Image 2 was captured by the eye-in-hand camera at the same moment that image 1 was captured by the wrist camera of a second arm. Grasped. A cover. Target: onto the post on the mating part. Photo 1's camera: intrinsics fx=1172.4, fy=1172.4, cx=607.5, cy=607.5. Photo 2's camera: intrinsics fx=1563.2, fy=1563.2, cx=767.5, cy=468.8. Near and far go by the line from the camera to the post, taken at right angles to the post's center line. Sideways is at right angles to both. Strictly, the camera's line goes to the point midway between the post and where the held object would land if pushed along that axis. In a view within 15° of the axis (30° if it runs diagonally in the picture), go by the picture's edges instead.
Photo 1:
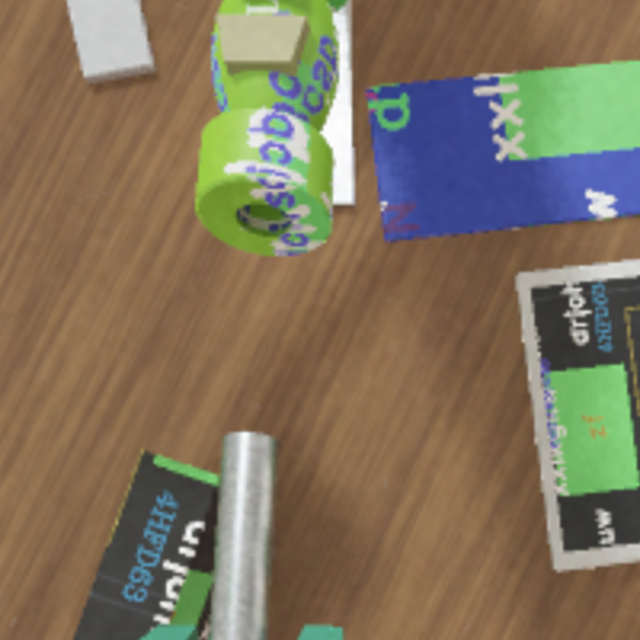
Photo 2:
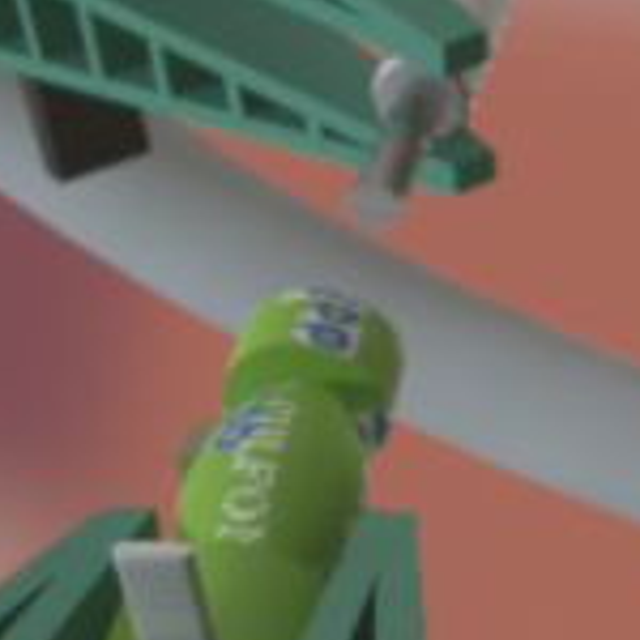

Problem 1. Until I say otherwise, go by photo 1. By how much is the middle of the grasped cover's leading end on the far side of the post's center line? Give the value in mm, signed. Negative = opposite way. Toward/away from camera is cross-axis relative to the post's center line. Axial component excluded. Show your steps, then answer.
Photo 1: leading end at (264, 220), post at (251, 441)
Photo 2: leading end at (324, 352), post at (372, 206)
Let g be the gap along the axis, d the offset away from photo 1's camera, and s the offset to the right in photo 1
s ≈ -0.2 mm
In photo 1 it looks 23.1 mm out along the axis: 0.94 g - 0.33 d = 23.1
In photo 2 it looks 1.3 mm across the axis (right is positive): 0.75 d + 0.67 s = 1.3
Solving: g = 25.2 mm, d = 1.9 mm
Answer: 1.9
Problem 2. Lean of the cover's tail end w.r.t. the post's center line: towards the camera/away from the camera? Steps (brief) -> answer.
Leading end at (264, 220)
20 mm back along its center line: (276, 62)
If it were straight, that would be at (275, 53)
The difference has a component of 8.7 px away from the camera
At about 5.88 px/mm, that's 8.7 / 5.88 = 1.5 mm
Its tail end leans asin(1.5 / 20) = 4° that way, so its leading end points towards the camera
Answer: Away
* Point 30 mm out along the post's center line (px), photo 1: (270, 169)
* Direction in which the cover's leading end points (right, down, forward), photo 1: [0.02, 0.96, -0.28]
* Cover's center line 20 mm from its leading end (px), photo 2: (276, 504)
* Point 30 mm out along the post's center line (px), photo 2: (289, 391)
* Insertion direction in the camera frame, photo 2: [0.04, -0.65, 0.76]
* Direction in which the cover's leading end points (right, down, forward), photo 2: [-0.03, -0.64, 0.77]
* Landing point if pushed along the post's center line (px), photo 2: (390, 201)
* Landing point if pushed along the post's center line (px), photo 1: (248, 447)
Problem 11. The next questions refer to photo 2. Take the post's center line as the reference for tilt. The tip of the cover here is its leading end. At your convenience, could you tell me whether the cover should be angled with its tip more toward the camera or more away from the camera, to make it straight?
Toward
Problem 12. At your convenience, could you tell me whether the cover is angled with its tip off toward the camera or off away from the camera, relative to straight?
Away
